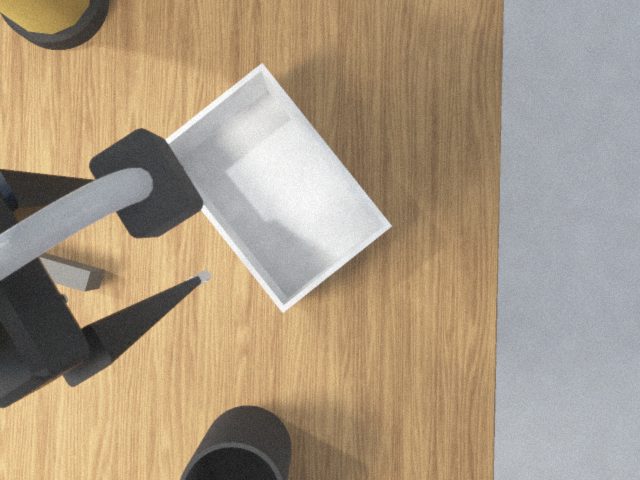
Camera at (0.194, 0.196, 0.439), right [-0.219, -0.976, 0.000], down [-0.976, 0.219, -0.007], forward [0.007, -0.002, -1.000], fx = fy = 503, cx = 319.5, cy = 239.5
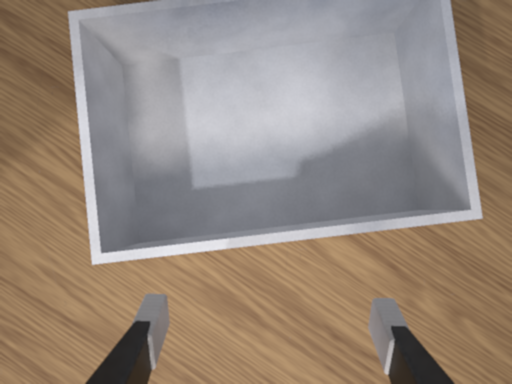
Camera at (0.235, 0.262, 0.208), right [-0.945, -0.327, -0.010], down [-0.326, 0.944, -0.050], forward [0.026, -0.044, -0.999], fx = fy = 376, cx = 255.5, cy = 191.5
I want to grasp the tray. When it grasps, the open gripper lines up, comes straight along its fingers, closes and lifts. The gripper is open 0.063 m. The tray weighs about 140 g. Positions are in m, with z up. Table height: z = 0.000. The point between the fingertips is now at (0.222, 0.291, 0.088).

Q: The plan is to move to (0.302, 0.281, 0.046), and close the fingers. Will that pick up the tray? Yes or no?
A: Yes
